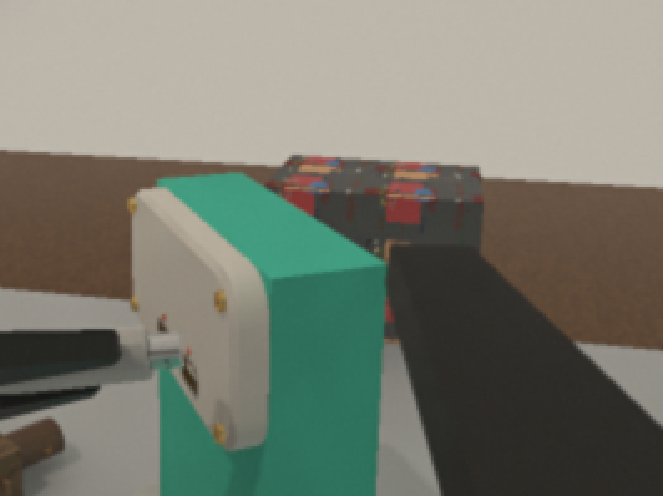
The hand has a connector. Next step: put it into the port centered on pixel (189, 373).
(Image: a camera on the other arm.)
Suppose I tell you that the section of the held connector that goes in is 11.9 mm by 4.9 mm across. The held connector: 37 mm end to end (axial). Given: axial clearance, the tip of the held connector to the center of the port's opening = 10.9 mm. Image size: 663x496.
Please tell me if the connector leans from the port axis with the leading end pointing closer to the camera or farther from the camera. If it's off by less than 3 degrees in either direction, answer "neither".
Closer
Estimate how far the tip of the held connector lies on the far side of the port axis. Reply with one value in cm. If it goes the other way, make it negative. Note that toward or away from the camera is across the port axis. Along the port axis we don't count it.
-3.7
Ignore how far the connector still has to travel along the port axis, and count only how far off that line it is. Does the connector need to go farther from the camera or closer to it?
Farther from the camera, by 37 mm.
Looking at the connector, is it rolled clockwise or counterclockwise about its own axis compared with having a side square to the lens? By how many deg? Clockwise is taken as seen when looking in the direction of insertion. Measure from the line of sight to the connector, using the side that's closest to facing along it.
13 degrees counterclockwise
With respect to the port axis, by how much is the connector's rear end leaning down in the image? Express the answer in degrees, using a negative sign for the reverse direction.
-3
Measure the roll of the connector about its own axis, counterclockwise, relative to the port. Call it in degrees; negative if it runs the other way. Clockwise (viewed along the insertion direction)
39
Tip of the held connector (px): [182, 349]
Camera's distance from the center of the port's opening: 20.5 cm
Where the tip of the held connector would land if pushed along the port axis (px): [234, 341]
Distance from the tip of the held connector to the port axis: 3.7 cm
